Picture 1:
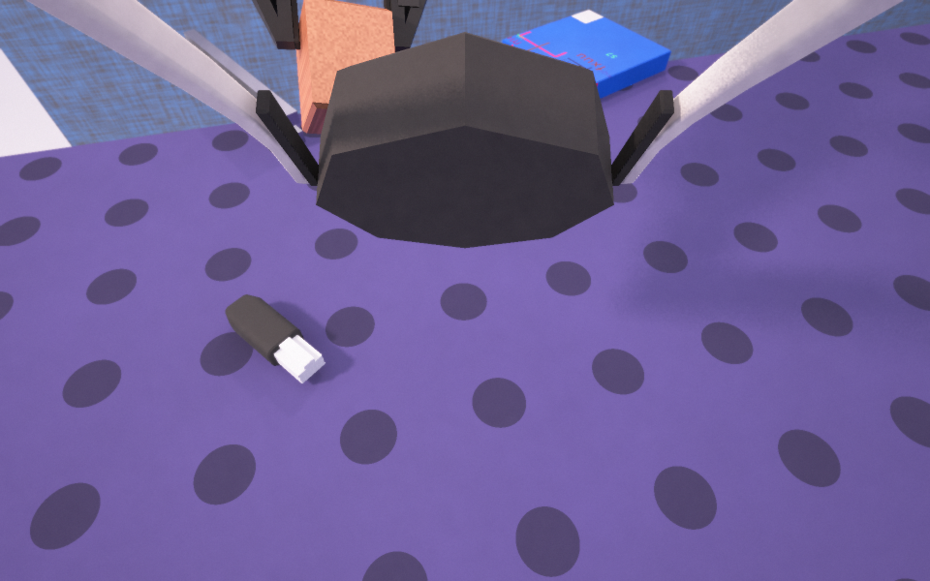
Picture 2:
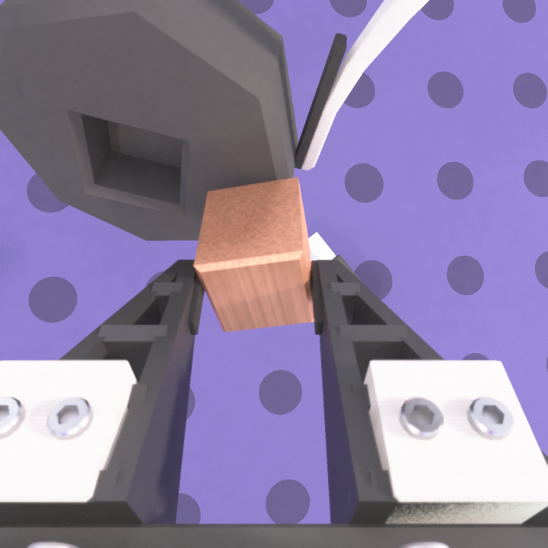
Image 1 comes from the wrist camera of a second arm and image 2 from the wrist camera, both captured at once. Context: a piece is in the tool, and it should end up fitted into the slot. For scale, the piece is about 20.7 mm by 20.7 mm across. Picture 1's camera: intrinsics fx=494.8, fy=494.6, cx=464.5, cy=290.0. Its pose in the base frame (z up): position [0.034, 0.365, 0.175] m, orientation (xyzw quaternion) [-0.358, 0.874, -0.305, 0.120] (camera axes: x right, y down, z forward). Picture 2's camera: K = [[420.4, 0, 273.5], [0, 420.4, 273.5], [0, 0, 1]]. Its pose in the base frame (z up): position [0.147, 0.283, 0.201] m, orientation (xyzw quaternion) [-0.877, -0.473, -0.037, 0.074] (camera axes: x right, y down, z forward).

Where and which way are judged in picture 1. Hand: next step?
Tilt the piece's rear end 5.6° to the right and 11.9° further from the camera, pivoting on its leading end. Twist it 24.0° clockwise, as seen from its rear end. Move the piece 31.8 mm to the right and 4.9 mm nearer to the camera. Then slide it straight in.

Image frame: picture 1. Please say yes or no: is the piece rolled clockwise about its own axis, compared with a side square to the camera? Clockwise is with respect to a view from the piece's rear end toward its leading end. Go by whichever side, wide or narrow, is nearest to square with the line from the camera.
no

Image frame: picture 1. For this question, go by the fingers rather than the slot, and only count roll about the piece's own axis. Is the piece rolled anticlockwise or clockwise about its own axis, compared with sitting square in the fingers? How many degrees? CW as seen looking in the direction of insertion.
anticlockwise, 10.6°
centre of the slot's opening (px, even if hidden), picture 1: (474, 136)
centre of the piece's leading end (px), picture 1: (349, 124)
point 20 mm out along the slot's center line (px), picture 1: (474, 66)
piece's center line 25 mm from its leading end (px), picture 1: (341, 26)
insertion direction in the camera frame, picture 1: [0.00, 0.98, -0.21]
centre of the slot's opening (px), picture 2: (132, 169)
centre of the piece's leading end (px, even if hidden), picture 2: (261, 217)
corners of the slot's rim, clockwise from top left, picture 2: (77, 119), (180, 146), (177, 210), (91, 190)
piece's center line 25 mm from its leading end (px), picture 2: (259, 294)
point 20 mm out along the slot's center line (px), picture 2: (103, 235)
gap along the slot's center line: 4.1 mm
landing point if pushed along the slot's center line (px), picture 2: (264, 205)
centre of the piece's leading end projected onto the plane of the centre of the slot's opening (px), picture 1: (348, 138)

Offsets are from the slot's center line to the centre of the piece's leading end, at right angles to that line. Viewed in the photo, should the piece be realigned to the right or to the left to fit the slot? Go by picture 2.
Left

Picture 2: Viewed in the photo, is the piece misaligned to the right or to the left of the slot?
Right

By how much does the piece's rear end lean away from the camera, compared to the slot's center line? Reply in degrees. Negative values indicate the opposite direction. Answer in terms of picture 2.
-12.9

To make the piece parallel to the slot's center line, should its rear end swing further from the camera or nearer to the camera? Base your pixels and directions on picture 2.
further
